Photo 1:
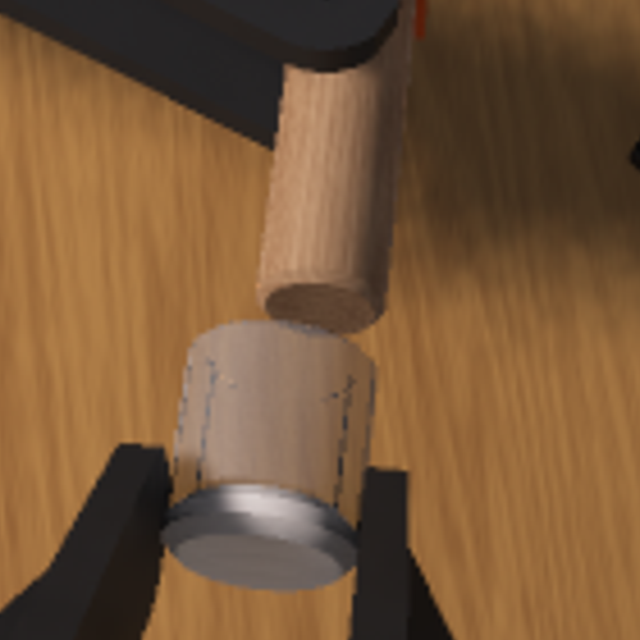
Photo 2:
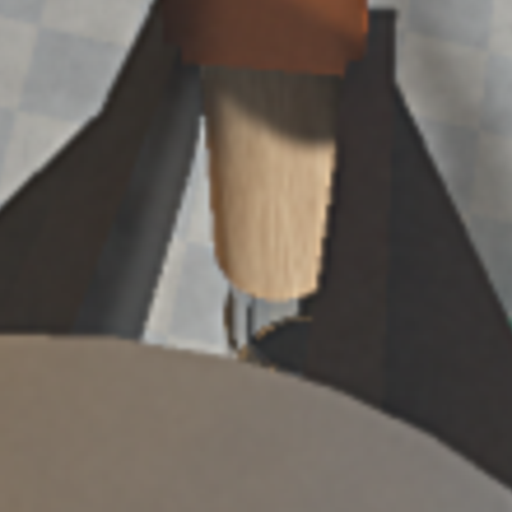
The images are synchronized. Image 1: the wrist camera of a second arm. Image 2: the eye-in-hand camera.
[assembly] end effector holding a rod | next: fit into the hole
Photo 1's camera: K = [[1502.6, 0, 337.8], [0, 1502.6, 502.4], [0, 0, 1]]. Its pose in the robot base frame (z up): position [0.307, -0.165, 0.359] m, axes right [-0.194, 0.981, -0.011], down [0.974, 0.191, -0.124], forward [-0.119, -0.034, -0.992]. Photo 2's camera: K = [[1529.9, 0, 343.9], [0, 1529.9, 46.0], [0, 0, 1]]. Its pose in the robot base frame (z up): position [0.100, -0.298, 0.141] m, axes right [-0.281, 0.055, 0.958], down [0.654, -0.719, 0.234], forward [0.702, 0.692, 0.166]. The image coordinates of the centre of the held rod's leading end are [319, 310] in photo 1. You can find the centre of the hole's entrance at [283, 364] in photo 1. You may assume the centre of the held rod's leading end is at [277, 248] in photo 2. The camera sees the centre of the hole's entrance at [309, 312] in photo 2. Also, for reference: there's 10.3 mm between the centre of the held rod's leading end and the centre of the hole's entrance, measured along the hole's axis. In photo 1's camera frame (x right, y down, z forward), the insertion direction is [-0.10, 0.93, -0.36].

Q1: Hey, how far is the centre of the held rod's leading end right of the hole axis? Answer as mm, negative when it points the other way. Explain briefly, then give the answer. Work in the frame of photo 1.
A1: Leading end at [319, 310], hole at [283, 364]
Gap along the axis ≈ 10.3 mm
Pushed straight in, it lands at [311, 383]
Its miss has a component of 29.8 px right
Scale that way ≈ 8.12 px/mm
Offset = 29.8 / 8.12 = 3.7 mm
Final answer: 3.7
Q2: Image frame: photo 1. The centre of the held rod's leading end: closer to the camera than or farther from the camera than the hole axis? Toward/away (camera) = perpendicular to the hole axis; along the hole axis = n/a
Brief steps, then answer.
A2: Photo 1: leading end at [319, 310], hole at [283, 364]
Photo 2: leading end at [277, 248], hole at [309, 312]
Let g be the gap along the axis, d the offset away from photo 1's camera, and s the offset to the right in photo 1
s ≈ 3.7 mm
In photo 1 it looks 7.3 mm out along the axis: 0.9 g - 0.44 d = 7.3
In photo 2 it looks -4.4 mm across the axis (right is positive): -1.0 d + 0.01 s = -4.4
Solving: g = 10.3 mm, d = 4.4 mm
Final answer: farther
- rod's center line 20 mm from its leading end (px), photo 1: [335, 177]
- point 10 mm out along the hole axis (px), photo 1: [292, 292]
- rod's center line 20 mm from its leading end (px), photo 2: [276, 162]
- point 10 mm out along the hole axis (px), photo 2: [310, 275]
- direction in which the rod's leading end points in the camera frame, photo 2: [-0.03, 0.62, 0.78]
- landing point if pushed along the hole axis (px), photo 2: [277, 287]
